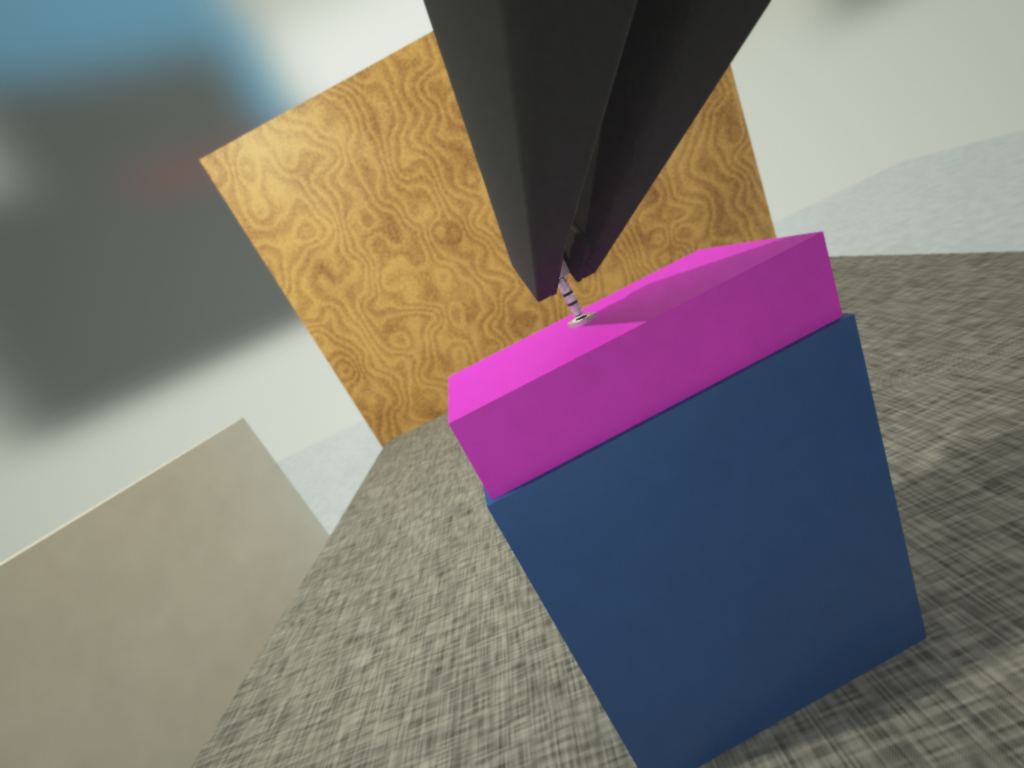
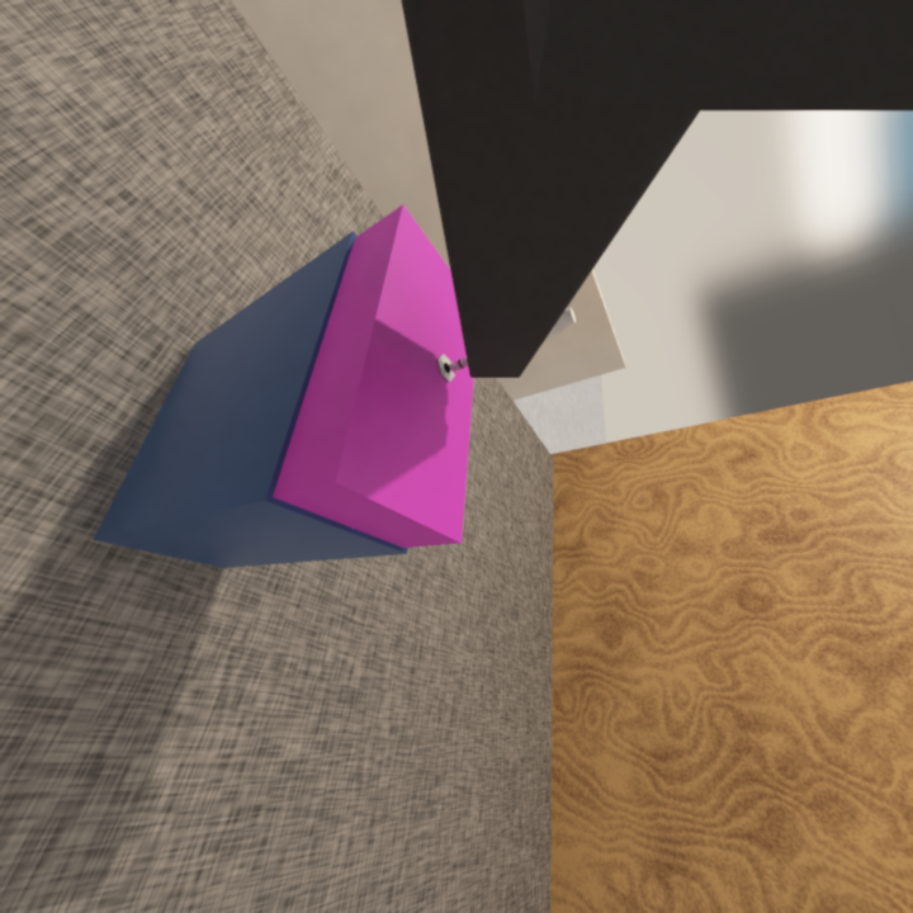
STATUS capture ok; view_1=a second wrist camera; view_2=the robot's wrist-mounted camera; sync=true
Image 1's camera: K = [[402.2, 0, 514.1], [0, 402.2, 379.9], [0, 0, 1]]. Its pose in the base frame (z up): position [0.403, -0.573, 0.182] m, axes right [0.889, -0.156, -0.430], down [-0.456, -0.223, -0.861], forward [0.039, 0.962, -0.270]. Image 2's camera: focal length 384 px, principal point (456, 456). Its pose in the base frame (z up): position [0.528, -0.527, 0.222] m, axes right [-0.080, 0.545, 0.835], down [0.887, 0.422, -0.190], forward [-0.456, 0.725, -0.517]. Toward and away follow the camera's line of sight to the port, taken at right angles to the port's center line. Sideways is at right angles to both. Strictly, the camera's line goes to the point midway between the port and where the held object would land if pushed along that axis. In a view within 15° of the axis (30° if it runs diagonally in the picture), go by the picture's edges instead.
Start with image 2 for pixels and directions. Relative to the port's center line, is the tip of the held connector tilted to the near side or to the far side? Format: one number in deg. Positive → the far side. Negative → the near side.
-3
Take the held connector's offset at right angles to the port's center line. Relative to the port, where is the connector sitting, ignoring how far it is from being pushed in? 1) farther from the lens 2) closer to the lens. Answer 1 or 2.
1
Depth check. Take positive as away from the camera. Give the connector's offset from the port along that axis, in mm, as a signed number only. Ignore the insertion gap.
+0.7
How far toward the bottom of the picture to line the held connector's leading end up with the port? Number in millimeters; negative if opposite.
-0.6
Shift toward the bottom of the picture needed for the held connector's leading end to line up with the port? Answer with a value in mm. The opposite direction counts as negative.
-0.6
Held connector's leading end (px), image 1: (578, 315)
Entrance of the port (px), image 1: (581, 318)
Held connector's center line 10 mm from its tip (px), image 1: (565, 288)
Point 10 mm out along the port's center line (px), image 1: (569, 290)
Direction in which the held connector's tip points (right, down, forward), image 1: [0.49, 0.83, 0.27]
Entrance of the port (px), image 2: (446, 367)
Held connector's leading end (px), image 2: (450, 368)
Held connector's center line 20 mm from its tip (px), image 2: (500, 346)
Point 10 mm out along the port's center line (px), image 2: (470, 359)
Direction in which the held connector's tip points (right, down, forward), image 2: [-0.84, 0.25, 0.48]
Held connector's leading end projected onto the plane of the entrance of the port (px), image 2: (448, 369)
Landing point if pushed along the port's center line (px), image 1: (579, 317)
